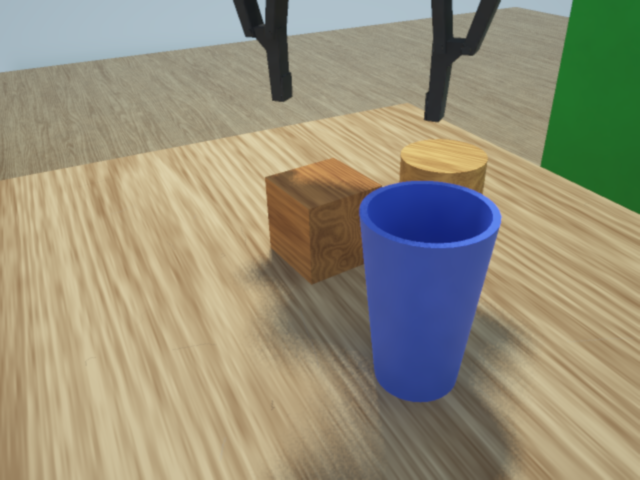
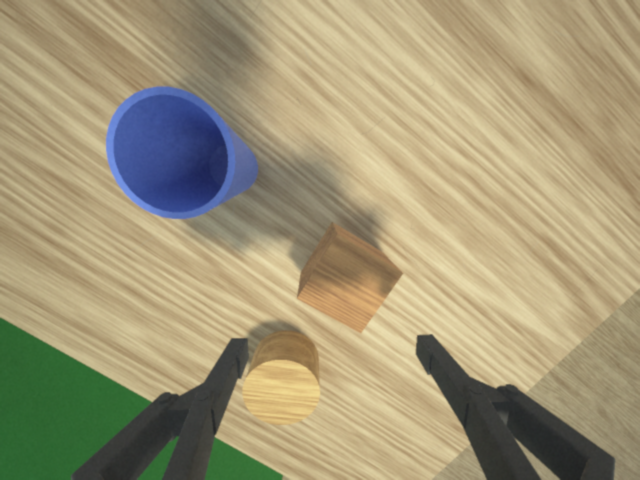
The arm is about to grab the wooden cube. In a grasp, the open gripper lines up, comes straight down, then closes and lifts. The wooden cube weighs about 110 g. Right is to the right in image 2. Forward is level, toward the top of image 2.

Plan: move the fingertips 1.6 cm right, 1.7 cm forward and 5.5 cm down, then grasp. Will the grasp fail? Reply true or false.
false

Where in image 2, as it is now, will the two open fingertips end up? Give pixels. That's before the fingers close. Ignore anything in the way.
(285, 282) and (410, 280)

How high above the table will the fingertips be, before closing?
5.0 cm
